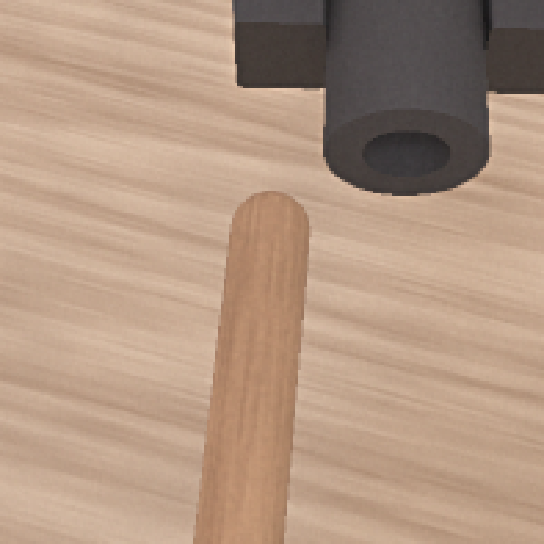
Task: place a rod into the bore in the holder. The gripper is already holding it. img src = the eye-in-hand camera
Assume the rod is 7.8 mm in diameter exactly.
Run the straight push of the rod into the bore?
Not yet. Tilt the rod's tail end 3° right, pivoting on its tip. Shift the rod 13.2 mm right and 2.2 mm away from the camera. Then guide it straight in.
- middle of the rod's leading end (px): (273, 196)
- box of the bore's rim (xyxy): [362, 130, 451, 177]
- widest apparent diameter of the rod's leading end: 36 px
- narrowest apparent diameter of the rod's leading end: 18 px
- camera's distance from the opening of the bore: 15.4 cm
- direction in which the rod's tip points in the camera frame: [0.06, -0.83, 0.56]
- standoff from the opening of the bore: 6.4 mm
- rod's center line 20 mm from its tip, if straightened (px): (265, 388)
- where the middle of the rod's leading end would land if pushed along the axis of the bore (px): (276, 141)
